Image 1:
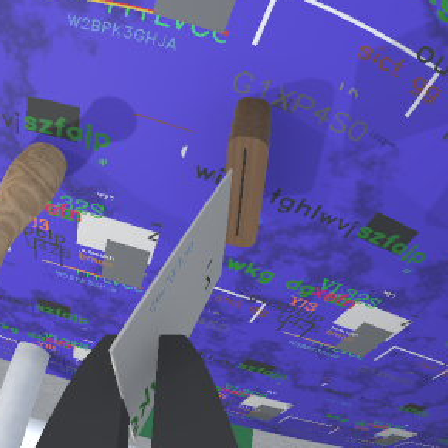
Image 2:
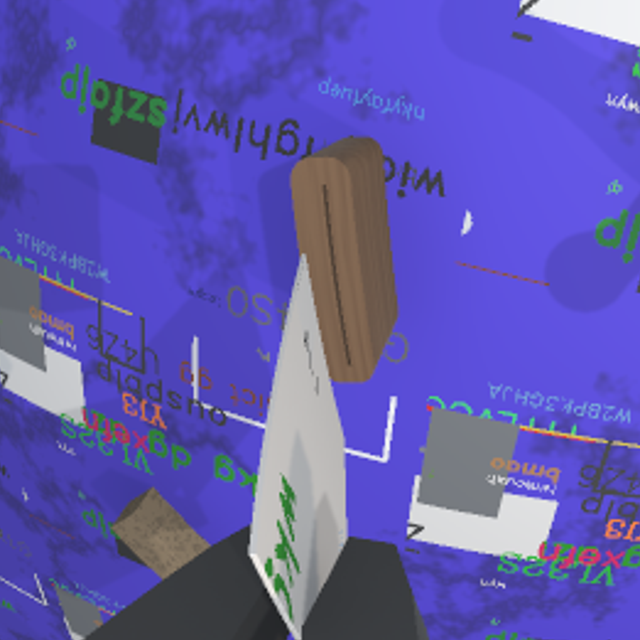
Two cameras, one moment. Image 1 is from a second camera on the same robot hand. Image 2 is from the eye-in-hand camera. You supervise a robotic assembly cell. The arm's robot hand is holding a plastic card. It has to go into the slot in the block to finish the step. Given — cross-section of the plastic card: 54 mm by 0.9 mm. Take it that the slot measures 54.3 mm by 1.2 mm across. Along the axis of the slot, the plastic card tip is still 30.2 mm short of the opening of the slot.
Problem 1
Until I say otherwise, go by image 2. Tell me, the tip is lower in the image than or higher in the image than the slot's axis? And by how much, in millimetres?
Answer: 8.4 mm lower
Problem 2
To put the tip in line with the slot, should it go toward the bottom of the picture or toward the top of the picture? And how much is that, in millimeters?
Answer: 8.4 mm up
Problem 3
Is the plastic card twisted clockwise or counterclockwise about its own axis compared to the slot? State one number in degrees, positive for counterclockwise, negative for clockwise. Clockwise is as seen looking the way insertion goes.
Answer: -1
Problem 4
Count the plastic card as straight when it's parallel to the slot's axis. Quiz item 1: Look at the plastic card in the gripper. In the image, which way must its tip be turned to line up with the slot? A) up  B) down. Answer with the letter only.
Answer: B
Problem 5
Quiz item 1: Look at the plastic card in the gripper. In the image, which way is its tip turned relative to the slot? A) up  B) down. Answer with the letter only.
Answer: A
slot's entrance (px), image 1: [240, 196]
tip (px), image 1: [225, 226]
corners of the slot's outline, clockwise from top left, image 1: [243, 150], [246, 150], [238, 235], [236, 234]
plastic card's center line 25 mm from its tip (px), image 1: [203, 264]
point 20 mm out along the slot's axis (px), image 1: [236, 225]
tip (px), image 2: [322, 355]
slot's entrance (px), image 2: [335, 279]
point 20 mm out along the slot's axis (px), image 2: [314, 307]
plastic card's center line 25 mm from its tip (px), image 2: [317, 418]
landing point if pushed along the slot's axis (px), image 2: [352, 307]
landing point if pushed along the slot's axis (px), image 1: [233, 181]
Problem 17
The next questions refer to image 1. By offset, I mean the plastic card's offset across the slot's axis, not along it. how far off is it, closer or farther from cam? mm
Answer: closer, 8.1 mm
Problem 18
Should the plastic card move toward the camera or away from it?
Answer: away
